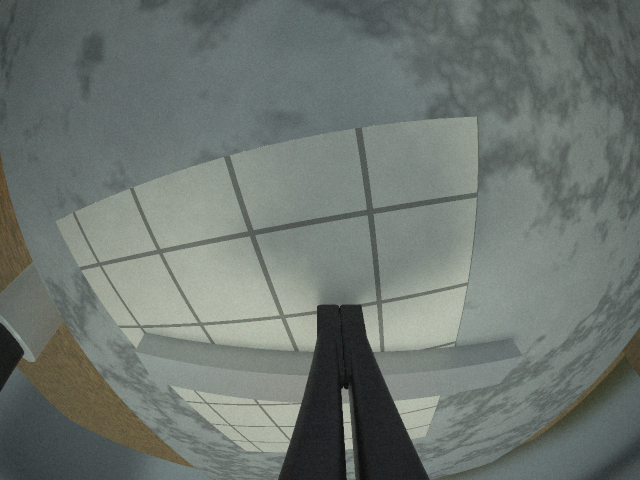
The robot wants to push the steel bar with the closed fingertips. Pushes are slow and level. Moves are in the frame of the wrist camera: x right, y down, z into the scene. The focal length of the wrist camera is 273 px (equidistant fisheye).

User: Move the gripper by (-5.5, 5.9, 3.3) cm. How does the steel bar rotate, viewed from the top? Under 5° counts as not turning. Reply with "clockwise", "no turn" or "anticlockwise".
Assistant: anticlockwise

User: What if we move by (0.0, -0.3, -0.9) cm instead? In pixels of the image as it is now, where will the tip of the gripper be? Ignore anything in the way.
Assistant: (340, 313)

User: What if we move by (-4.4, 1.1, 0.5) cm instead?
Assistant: (249, 330)
